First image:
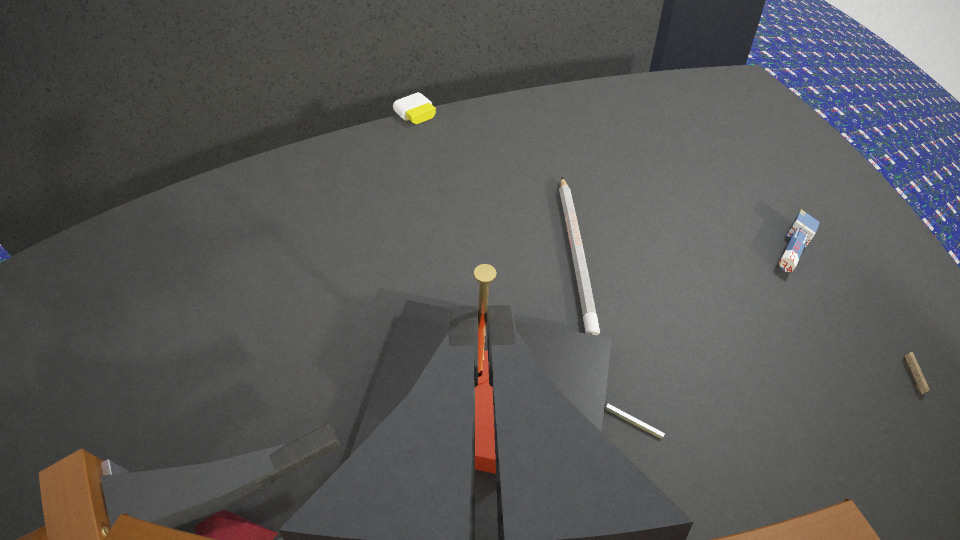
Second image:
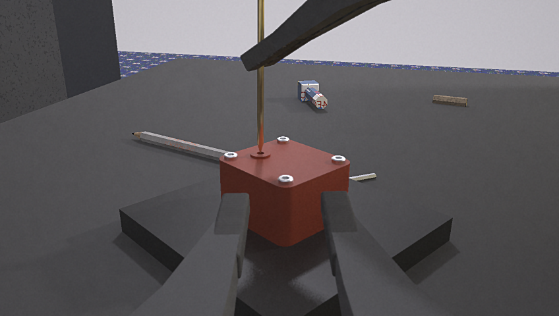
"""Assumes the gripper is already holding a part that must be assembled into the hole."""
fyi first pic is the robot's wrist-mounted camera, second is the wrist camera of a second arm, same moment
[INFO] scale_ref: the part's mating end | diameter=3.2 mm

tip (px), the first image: (478, 372)
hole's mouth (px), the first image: (478, 373)
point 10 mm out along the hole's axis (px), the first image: (478, 363)
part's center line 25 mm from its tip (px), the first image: (480, 346)
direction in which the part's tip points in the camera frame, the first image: [-0.03, 0.61, 0.79]
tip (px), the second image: (260, 152)
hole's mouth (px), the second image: (260, 153)
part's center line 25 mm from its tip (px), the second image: (260, 103)
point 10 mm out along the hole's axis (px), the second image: (260, 134)
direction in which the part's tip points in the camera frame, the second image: [-0.02, 0.95, 0.32]
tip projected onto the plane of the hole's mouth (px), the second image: (260, 153)
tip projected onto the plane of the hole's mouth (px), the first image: (478, 372)
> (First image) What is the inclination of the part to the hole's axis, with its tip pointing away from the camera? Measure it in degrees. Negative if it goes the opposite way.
-1
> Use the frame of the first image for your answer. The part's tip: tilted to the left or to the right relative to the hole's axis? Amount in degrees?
3° left
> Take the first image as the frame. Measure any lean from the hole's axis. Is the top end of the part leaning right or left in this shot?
Right.
